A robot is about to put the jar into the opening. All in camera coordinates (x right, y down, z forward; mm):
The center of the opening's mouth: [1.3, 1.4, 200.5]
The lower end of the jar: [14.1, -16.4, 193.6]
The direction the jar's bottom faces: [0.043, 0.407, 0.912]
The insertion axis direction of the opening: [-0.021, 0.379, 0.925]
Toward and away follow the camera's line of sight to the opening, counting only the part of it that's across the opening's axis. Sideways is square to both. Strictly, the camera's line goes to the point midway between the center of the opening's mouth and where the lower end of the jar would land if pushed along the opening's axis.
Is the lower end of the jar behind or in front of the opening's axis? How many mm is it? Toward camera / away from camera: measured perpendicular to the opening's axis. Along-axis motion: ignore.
Behind, 15.5 mm
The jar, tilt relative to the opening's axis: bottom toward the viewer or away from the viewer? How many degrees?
Toward, 1°
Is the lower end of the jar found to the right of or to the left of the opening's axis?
Right
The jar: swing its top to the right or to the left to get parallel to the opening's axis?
Right
